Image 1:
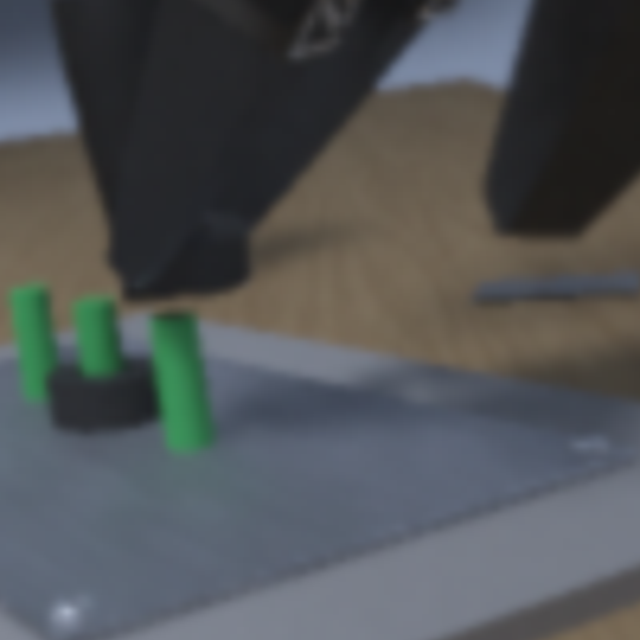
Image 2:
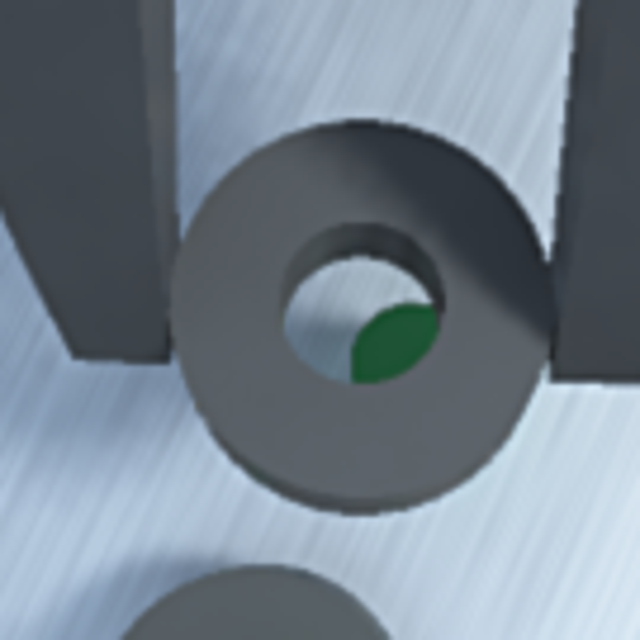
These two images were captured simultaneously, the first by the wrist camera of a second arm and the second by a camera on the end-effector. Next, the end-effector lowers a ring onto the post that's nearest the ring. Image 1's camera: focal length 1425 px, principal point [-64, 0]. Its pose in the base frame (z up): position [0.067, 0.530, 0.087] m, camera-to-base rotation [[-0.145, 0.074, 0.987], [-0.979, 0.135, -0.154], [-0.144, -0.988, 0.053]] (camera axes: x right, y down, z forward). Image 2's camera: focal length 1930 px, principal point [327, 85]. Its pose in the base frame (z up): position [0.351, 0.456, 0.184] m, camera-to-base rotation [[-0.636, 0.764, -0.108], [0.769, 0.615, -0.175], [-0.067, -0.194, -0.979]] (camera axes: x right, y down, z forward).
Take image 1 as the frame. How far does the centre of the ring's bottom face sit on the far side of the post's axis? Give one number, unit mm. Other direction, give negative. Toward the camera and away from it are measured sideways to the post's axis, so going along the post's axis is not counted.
2.0
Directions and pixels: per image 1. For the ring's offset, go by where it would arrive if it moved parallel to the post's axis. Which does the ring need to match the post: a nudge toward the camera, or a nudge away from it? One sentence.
It needs a nudge toward the camera.
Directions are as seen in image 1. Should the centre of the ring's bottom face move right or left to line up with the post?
Left
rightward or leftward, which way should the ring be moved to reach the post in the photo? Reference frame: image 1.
leftward
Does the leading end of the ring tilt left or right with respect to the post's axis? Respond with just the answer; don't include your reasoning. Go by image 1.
Left
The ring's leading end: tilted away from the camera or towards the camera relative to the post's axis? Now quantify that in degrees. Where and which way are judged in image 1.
8° away
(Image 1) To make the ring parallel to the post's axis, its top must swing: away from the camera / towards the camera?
Away
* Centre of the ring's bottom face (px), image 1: [184, 278]
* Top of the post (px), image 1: [172, 315]
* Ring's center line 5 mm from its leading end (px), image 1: [183, 254]
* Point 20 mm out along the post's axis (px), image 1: [156, 216]
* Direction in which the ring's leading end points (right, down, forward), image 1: [0.07, 0.99, 0.09]
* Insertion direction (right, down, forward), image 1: [0.14, 0.99, -0.05]
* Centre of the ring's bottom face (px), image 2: [360, 334]
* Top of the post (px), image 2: [411, 364]
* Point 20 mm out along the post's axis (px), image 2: [404, 348]
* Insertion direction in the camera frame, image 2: [0.07, 0.19, 0.98]
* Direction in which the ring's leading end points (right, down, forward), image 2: [0.01, 0.34, 0.94]
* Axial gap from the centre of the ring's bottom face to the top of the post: 6.6 mm
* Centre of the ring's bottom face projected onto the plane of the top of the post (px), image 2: [364, 340]
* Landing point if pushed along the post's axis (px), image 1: [189, 311]
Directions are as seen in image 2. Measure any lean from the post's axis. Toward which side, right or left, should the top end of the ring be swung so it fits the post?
left
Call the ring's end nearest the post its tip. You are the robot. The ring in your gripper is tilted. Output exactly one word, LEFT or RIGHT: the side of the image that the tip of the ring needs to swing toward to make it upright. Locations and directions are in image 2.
RIGHT
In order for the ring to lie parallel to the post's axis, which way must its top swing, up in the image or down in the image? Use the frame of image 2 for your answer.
Down
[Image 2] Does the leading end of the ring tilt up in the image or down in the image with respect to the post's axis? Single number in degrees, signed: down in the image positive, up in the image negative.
8
